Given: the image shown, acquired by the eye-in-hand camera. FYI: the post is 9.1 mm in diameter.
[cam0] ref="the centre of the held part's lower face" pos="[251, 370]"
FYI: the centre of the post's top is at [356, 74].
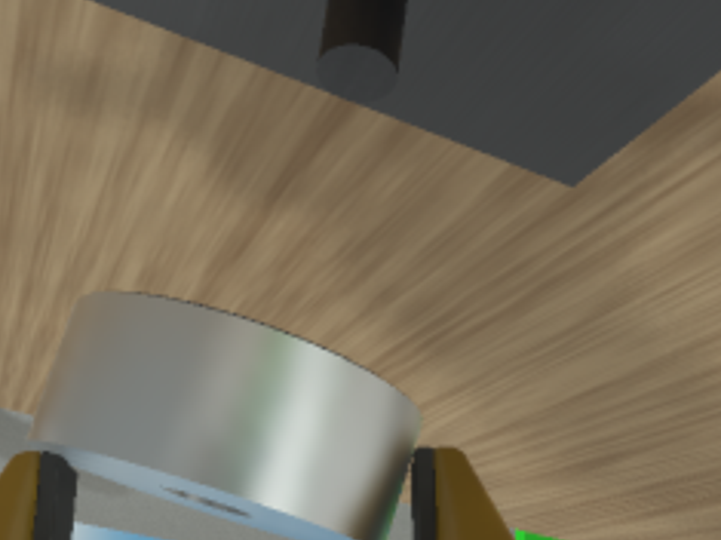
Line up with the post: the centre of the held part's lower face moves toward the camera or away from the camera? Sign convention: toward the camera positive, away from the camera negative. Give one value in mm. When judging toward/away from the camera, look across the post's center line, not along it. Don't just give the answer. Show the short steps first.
Leading end at [251, 370], post at [356, 74]
Gap along the axis ≈ 33.9 mm
Pushed straight on, it lands at [294, 106]
Its miss has a component of 42.3 px away from the camera
Scale that way ≈ 5.79 px/mm
Offset = 42.3 / 5.79 = 7.3 mm
So: +7.3

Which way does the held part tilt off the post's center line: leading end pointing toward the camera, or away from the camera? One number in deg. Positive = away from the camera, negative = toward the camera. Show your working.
Leading end at [251, 370]
10 mm back along its center line: [223, 455]
If it were straight, that would be at [237, 456]
The difference has a component of 3.0 px away from the camera
At about 2.4 px/mm, that's 3.0 / 2.4 = 1.2 mm
Its back end leans asin(1.2 / 10) = 7° that way, so its leading end points toward the camera
So: -7

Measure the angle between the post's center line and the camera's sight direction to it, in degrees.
51
